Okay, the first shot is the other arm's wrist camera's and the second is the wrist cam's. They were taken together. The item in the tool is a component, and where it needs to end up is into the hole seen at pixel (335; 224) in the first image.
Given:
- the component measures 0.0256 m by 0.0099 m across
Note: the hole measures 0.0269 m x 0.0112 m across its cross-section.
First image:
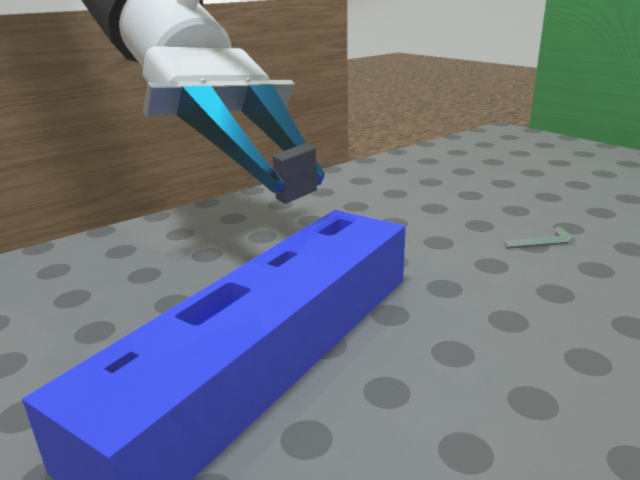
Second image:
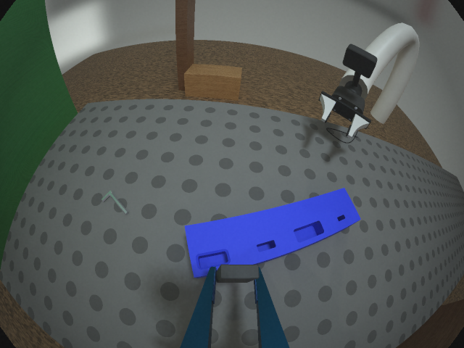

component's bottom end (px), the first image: (296, 194)
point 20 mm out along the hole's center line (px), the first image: (334, 194)
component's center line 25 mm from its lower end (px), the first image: (294, 156)
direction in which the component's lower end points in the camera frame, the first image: [0.03, 0.84, 0.54]
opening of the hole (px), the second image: (213, 259)
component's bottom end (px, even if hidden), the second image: (232, 277)
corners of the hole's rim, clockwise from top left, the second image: (197, 256), (225, 250), (228, 261), (199, 267)
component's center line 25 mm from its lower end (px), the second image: (239, 272)
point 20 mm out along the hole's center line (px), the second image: (212, 256)
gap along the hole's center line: 19.3 mm
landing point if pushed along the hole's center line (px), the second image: (230, 277)
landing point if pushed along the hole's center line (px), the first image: (298, 224)
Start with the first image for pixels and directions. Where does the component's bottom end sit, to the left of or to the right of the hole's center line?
left
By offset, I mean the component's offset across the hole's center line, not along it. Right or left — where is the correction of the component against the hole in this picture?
Right
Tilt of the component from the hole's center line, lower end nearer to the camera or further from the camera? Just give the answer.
further
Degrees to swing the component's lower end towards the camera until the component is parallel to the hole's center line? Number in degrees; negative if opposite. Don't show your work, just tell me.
7
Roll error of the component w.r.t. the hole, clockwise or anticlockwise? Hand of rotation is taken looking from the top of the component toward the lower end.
clockwise
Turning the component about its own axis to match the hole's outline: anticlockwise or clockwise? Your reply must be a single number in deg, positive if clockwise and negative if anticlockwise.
-15
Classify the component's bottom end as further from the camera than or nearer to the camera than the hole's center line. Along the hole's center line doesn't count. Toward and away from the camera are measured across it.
further
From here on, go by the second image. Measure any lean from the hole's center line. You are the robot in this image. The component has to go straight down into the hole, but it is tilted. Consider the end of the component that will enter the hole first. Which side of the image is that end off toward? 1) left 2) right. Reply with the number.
1
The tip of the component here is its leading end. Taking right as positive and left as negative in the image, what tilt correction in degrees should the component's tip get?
5°
